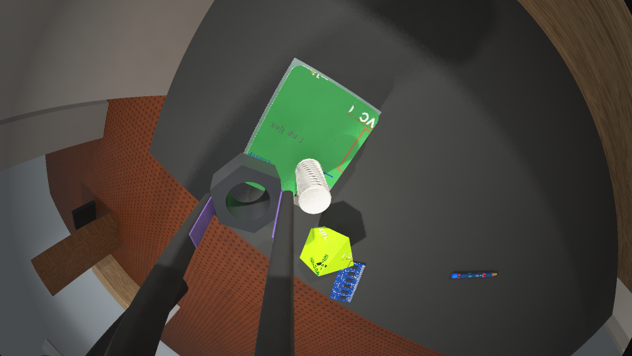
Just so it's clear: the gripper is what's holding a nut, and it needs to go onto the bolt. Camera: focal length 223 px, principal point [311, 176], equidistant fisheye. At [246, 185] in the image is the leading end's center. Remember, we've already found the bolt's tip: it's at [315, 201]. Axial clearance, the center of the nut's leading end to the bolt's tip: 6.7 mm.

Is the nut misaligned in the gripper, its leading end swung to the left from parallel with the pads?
yes
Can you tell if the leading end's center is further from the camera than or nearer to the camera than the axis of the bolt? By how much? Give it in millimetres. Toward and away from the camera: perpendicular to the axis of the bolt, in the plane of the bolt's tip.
nearer, 16.2 mm
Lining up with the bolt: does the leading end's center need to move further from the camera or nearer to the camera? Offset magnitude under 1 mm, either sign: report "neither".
further
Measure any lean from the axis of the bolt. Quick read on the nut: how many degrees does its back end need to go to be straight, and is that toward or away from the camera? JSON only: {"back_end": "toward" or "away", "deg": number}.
{"back_end": "away", "deg": 4}
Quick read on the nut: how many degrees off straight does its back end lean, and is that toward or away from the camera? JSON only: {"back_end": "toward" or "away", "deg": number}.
{"back_end": "toward", "deg": 4}
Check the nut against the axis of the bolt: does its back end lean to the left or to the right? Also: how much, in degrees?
right, 11°
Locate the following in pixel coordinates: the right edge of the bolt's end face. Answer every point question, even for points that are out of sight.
[330, 201]
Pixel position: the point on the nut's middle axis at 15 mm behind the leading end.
[247, 197]
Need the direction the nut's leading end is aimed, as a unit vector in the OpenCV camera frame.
[-0.29, -0.42, 0.86]
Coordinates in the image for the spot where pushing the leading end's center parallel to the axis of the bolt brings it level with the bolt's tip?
[248, 180]
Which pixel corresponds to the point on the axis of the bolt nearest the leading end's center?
[316, 207]
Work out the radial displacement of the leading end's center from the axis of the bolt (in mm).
48.4 mm
